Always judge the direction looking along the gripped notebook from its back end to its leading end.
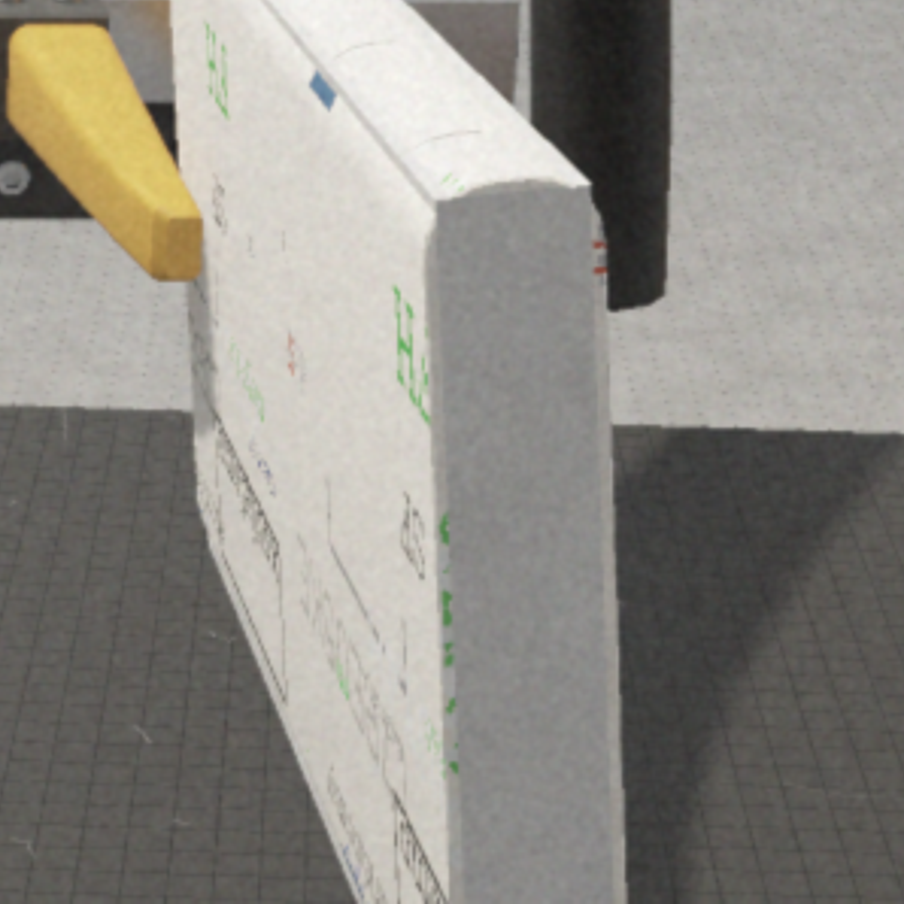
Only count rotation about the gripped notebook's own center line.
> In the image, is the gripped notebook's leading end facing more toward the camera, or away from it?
toward
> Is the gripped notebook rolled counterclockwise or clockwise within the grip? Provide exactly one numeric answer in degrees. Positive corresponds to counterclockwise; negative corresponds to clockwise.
-5
